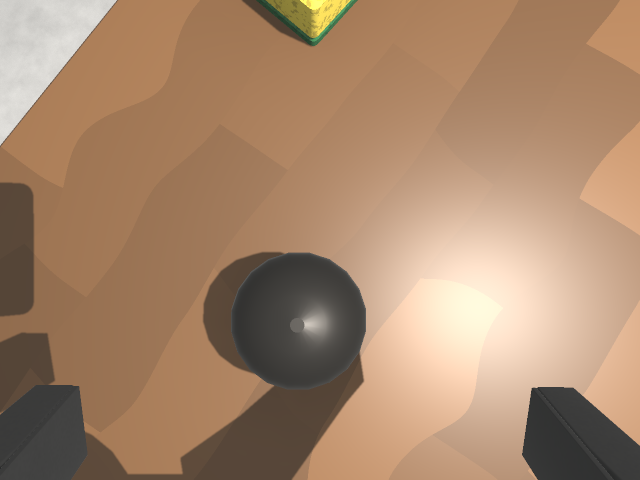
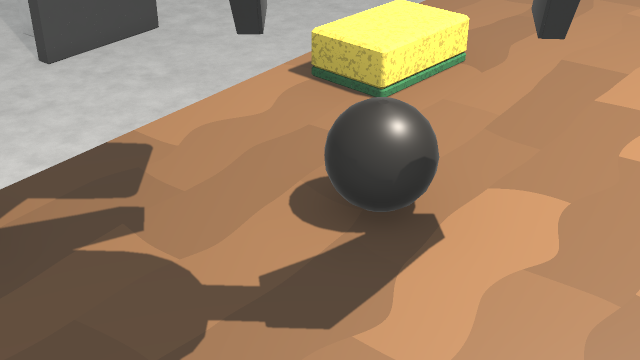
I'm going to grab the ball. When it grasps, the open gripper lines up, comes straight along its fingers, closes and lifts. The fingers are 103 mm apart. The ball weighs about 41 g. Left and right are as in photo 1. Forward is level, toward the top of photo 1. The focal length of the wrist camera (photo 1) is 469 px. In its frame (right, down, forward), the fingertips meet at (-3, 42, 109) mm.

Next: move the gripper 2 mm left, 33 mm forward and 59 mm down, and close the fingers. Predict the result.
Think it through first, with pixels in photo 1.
Open fingertips: (159, 279) and (441, 282)
Their height above the table: 33 mm
Way in: clear.
The fingers overlap it by 22 mm from their tips.
Width at the pads: 47 mm
Once gripped, the pads press on it about 20° from head-on.
Weight: about 41 g
Center of mass: (298, 319)
The pads can hold that.
Answer: It's held firmly, and lifts cleanly.
